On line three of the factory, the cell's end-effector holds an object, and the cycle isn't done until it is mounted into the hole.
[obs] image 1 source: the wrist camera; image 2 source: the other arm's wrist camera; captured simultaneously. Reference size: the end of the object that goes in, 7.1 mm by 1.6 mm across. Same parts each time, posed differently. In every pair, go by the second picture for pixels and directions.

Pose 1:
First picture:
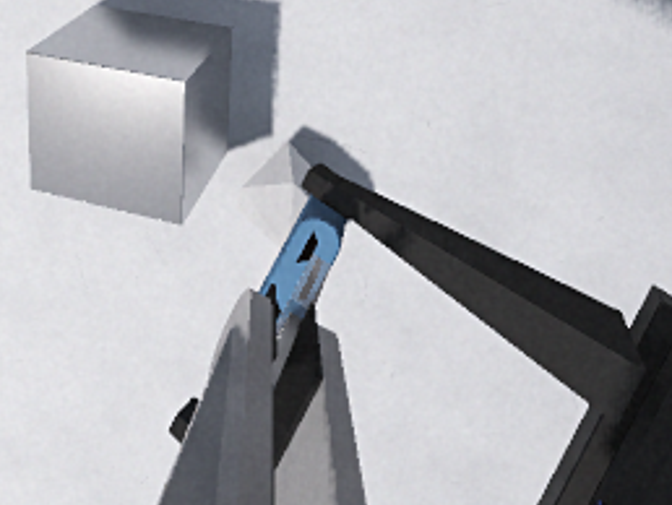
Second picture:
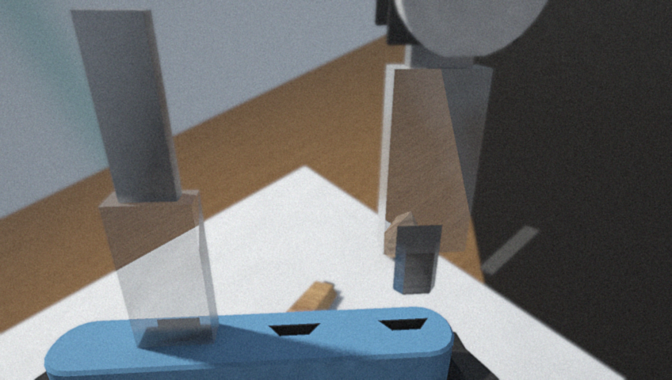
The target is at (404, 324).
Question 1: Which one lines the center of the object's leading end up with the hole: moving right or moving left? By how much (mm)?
1.1 mm left
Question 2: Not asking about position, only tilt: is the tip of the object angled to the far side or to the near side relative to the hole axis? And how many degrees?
3° to the near side
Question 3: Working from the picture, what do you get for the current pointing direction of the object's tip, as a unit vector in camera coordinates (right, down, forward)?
[-0.01, 0.92, 0.39]

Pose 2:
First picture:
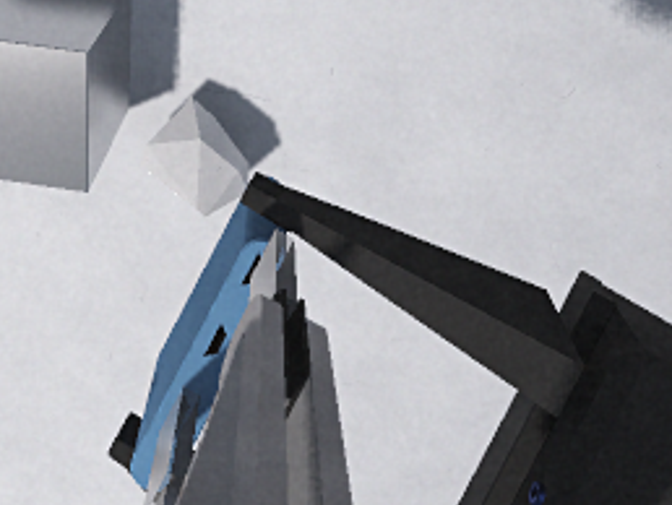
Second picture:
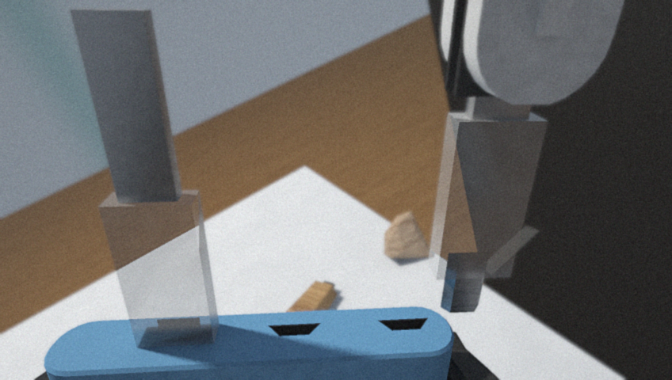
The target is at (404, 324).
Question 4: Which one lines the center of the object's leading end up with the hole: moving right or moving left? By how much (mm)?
9.2 mm left
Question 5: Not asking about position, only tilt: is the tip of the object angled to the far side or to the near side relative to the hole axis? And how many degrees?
0°
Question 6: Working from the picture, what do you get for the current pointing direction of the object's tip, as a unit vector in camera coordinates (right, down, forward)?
[-0.01, 0.90, 0.43]
